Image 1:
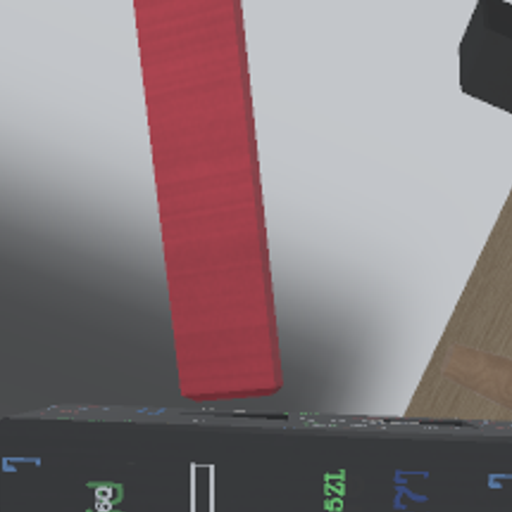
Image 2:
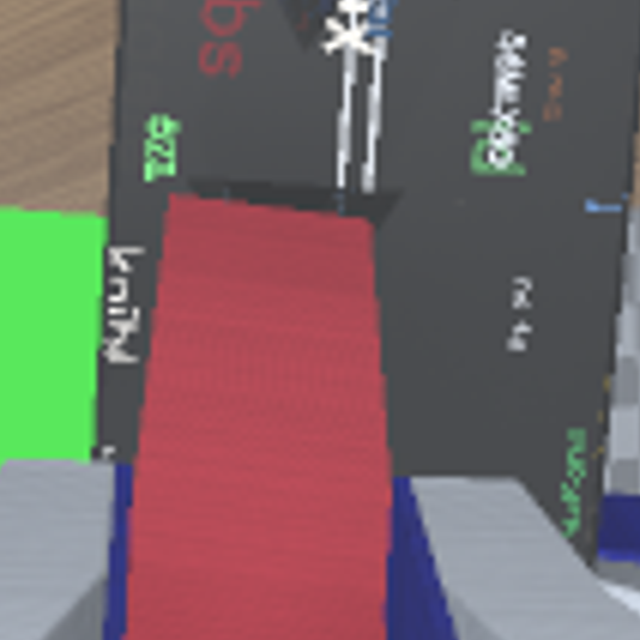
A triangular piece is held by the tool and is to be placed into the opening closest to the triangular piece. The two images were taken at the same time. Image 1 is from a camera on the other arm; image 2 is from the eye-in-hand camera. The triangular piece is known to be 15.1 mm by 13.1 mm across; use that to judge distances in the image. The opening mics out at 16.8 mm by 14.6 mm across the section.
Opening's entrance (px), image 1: (251, 415)
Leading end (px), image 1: (247, 396)
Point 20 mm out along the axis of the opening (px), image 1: (254, 261)
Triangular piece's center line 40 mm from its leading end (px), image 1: (212, 84)
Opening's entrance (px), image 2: (290, 246)
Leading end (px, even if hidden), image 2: (262, 258)
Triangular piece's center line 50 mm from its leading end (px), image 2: (255, 503)
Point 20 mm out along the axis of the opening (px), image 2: (295, 294)
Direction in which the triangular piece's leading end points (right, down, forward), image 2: [0.03, -0.37, 0.93]
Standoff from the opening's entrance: 2.4 mm
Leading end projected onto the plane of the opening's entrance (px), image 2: (261, 252)
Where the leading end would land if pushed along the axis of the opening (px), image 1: (247, 414)
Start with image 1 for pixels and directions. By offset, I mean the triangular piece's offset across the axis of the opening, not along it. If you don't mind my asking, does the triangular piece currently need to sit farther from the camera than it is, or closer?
closer
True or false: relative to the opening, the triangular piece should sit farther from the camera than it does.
False
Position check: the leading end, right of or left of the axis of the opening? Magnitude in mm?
Left, 0.5 mm
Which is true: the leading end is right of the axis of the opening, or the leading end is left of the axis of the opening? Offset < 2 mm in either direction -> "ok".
ok
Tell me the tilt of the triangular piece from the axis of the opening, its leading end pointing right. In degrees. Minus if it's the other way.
8
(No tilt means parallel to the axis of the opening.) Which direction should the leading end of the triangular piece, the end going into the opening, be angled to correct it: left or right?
left
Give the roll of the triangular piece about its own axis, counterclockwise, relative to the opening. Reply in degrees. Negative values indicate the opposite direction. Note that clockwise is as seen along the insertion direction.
-4
